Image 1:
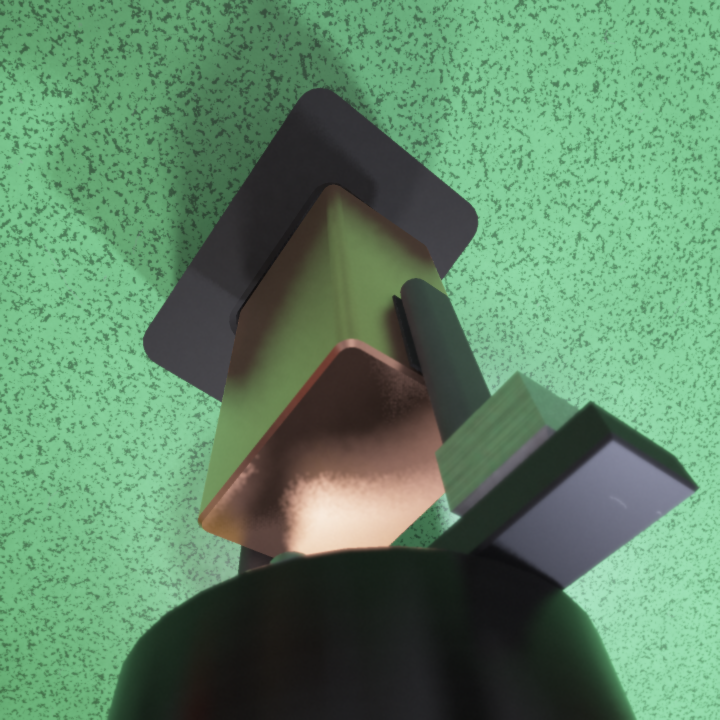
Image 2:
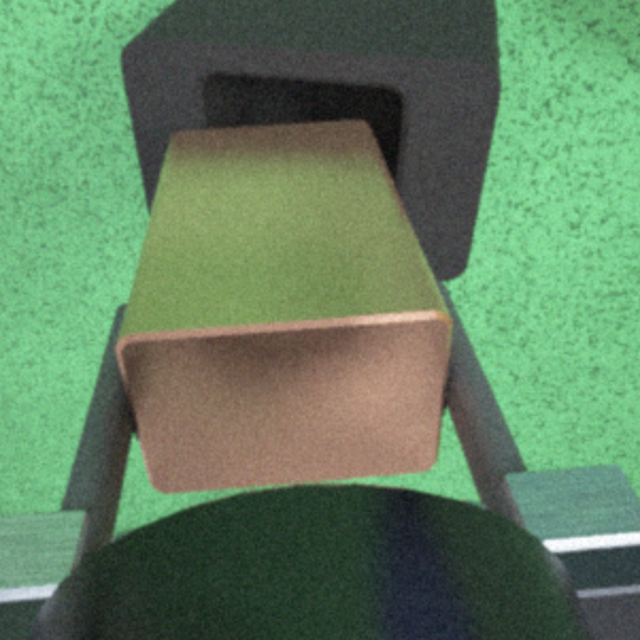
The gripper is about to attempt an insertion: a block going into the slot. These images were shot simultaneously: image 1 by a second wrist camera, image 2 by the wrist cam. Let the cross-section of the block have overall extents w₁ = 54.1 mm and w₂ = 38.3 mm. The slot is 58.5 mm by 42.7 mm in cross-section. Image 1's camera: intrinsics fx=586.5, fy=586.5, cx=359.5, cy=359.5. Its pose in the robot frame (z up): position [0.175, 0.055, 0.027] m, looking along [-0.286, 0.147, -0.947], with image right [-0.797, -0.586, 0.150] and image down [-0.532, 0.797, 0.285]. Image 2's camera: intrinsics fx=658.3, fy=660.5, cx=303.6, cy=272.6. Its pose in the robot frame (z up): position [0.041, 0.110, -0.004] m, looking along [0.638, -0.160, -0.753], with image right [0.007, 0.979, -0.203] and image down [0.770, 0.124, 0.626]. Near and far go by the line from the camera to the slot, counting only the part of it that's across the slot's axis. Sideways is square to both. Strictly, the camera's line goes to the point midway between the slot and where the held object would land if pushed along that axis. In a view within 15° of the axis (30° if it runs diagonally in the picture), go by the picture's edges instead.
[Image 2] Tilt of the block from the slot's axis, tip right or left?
left
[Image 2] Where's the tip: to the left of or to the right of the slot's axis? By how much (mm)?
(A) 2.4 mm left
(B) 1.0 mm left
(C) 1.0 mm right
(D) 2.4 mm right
A
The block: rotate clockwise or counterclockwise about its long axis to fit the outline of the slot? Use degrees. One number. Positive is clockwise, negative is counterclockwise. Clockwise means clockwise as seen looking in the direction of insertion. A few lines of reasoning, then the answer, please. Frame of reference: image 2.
Across its tip, its midline runs from (181, 195) to (365, 183)
Matched to the slot, that would run from (181, 192) to (365, 186)
So it's rolled about 2° counterclockwise
Answer: 2
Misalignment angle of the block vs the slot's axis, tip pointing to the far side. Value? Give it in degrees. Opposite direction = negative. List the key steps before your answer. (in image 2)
Tip at (274, 189)
50 mm back along its center line: (281, 290)
If it were straight, that would be at (221, 307)
The difference has a component of 32.4 px to the near side
At about 3.21 px/mm, that's 32.4 / 3.21 = 10.1 mm
Its rear end leans asin(10.1 / 50) = 12° that way, so its tip points to the far side
Answer: 12
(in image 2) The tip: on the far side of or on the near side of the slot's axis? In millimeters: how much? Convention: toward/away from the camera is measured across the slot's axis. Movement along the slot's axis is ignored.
far side, 4.6 mm
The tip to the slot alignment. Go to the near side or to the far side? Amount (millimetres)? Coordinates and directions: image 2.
near side, 4.6 mm
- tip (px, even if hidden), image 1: (332, 283)
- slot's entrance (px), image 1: (328, 291)
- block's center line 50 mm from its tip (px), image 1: (338, 373)
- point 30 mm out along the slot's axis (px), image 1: (338, 308)
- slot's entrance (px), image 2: (299, 152)
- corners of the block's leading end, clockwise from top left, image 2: (171, 133), (366, 121), (365, 238), (190, 250)
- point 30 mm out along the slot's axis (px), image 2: (275, 207)
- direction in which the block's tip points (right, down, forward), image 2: [-0.07, -0.55, 0.83]
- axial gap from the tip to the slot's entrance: 16.2 mm
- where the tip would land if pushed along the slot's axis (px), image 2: (286, 160)
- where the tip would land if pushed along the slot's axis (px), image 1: (327, 276)
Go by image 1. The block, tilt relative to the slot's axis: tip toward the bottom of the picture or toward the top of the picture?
up
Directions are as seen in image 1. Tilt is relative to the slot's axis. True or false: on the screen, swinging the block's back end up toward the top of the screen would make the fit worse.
False
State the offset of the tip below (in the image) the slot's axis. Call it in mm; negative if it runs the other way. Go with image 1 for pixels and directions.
-5.1
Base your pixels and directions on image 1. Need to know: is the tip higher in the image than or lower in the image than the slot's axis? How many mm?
higher, 5.1 mm
